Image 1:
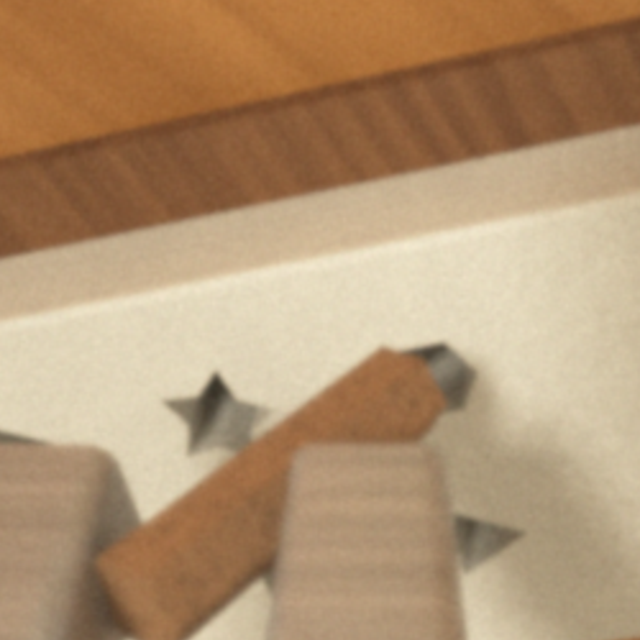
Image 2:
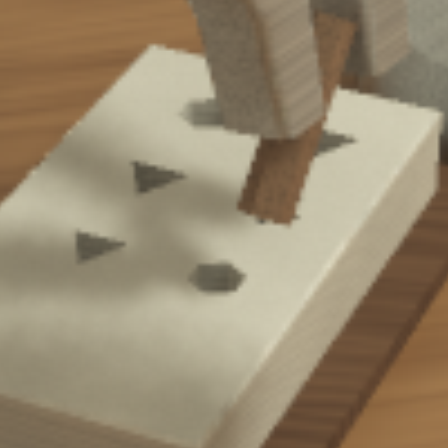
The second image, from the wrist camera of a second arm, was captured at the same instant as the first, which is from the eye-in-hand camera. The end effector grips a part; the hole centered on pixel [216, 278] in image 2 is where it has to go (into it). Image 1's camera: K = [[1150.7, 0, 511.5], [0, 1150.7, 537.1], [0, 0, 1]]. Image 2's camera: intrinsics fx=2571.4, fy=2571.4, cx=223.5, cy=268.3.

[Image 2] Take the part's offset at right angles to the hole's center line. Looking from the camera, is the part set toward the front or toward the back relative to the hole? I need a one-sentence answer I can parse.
It is set toward the front.
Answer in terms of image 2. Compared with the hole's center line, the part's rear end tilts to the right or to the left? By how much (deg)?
17° right
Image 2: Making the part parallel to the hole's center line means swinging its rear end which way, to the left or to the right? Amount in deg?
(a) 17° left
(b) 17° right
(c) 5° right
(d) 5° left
a
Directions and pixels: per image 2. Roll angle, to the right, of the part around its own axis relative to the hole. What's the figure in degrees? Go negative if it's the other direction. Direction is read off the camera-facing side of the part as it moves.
-12
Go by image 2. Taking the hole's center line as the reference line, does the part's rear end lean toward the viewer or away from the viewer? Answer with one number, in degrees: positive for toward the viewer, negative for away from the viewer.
-28
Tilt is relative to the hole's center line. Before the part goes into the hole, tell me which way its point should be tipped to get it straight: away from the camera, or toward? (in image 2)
Away
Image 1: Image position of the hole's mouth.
(431, 380)
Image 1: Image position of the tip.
(405, 389)
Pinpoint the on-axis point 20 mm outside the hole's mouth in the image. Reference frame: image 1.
(419, 528)
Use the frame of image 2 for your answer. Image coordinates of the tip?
(263, 217)
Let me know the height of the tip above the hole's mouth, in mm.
11.5
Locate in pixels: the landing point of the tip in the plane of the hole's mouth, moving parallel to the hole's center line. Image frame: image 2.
(261, 290)
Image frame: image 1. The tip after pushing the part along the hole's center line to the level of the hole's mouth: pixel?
(414, 313)
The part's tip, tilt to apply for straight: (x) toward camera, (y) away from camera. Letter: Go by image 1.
y
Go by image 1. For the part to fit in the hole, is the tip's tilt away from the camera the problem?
No
